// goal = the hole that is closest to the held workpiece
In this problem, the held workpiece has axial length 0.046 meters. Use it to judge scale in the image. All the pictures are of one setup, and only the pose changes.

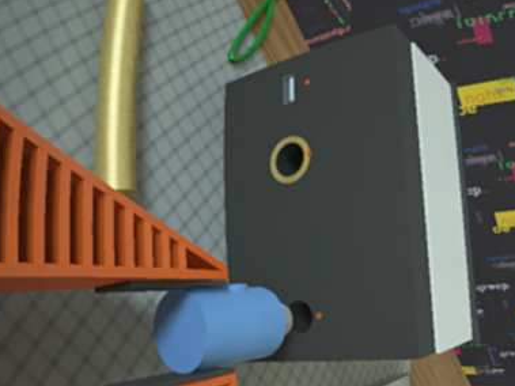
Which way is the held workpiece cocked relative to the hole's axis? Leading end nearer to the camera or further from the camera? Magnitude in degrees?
0 degrees
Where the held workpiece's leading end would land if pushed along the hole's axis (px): (298, 317)

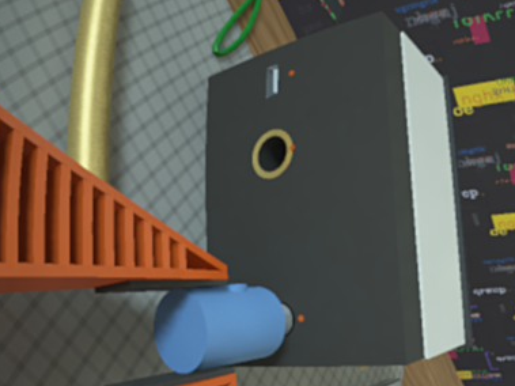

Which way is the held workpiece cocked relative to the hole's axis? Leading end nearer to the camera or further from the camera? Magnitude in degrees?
0 degrees

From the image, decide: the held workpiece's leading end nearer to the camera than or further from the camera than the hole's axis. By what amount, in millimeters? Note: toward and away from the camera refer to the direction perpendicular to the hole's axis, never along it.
0.0 mm
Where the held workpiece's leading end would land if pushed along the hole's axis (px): (280, 319)

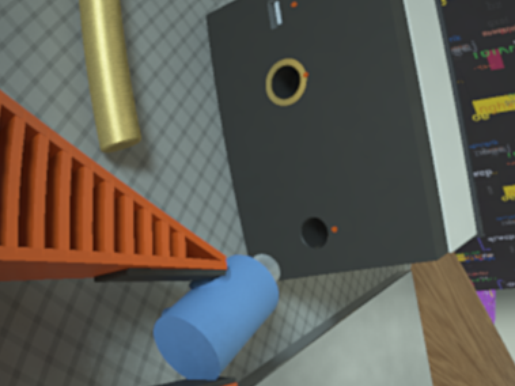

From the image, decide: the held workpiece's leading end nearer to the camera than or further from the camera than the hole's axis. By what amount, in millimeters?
Further, 6.3 mm
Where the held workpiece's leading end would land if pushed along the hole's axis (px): (306, 252)

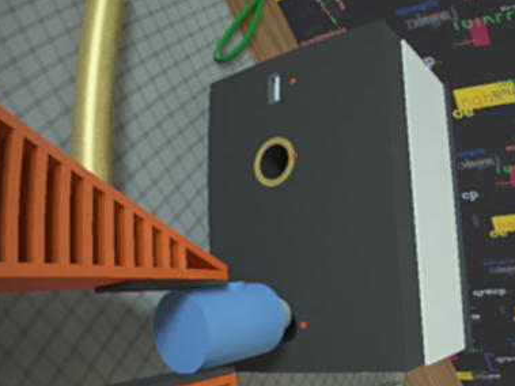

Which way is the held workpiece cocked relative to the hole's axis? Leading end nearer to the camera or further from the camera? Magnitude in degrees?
Further, 1 degree

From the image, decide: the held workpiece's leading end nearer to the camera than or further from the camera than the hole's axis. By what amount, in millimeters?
Nearer, 0.4 mm
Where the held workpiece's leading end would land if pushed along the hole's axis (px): (282, 314)

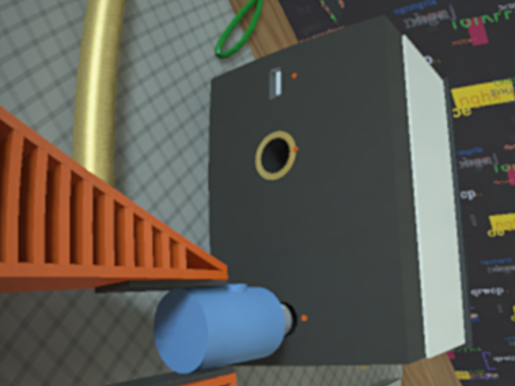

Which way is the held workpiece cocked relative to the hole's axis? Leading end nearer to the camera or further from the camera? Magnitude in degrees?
0 degrees

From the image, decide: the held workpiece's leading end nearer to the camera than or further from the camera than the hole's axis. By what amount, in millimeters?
Further, 0.2 mm
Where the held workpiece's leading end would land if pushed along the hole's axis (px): (282, 319)

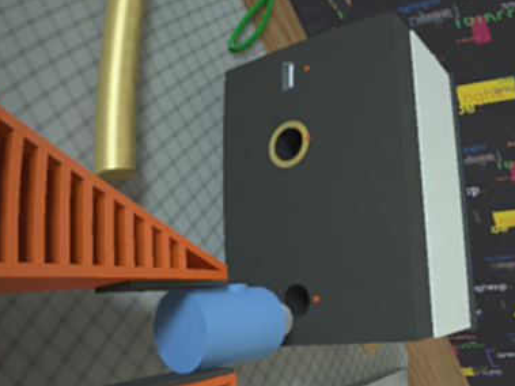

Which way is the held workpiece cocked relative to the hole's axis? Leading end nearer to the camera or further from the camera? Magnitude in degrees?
0 degrees
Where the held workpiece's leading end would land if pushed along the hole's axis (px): (296, 317)
